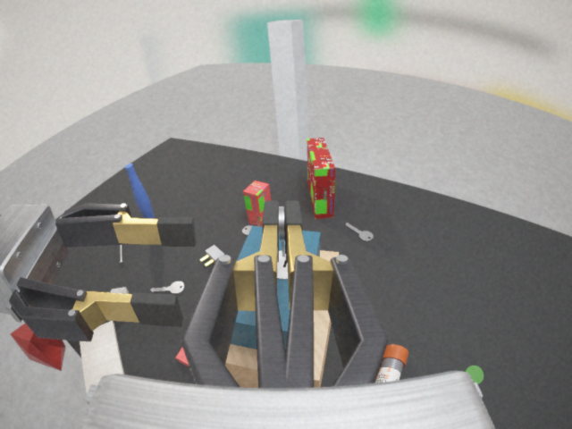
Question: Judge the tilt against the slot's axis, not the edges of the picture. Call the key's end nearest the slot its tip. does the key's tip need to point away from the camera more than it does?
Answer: no
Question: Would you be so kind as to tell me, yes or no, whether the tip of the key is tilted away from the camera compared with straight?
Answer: Yes
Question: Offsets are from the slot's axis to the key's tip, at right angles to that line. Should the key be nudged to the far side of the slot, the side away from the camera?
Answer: Yes
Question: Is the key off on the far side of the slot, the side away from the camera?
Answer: No
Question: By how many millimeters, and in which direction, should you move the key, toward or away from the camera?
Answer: 2.8 mm away from the camera
